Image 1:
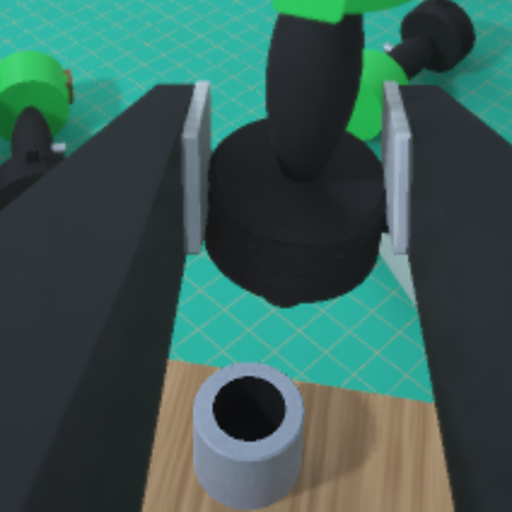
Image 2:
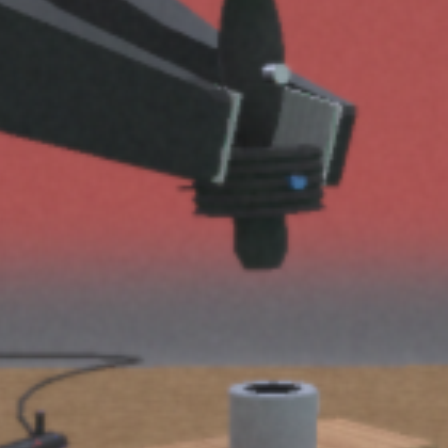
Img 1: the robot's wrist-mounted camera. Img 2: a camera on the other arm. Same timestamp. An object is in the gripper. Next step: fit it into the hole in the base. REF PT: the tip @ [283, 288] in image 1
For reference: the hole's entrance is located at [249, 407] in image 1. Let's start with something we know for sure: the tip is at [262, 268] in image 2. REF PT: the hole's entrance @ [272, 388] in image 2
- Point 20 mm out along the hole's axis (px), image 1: [252, 319]
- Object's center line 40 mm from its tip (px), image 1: [313, 72]
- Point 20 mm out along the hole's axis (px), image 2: [272, 290]
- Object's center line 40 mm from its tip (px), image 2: [251, 60]
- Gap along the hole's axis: 25 mm
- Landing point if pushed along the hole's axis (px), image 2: [262, 392]
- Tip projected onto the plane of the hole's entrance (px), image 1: [277, 399]
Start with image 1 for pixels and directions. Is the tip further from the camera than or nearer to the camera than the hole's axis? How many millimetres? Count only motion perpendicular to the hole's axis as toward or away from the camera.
Further, 2 mm
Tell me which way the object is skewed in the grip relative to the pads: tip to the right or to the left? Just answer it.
Left
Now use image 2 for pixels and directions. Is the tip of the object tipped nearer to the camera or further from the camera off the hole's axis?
Further
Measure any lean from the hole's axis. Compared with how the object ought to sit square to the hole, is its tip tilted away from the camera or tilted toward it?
Away from the camera
